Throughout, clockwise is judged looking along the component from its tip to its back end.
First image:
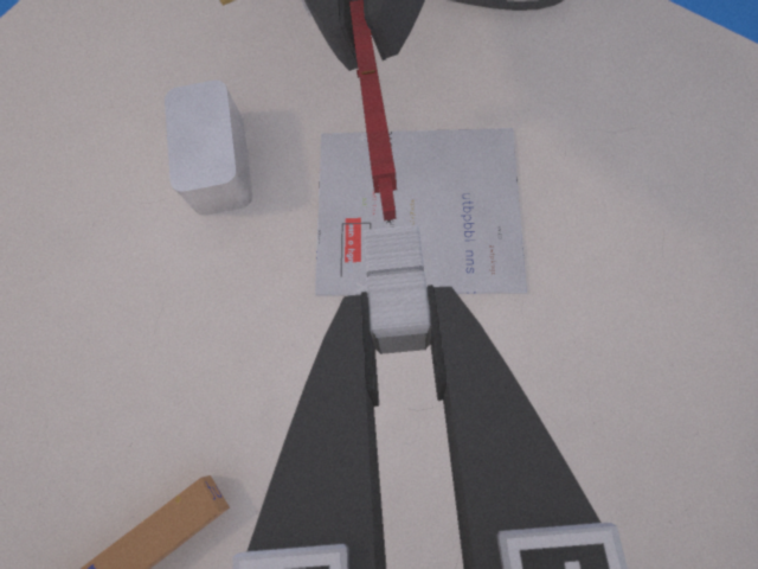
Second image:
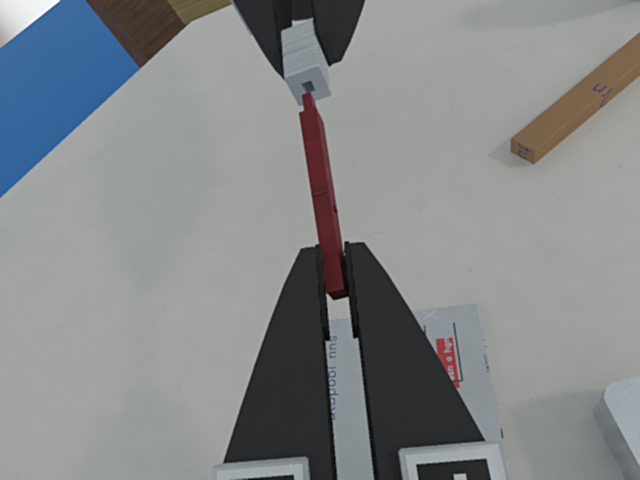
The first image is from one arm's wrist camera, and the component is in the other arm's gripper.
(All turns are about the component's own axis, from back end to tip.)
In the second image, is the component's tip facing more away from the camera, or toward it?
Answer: Away
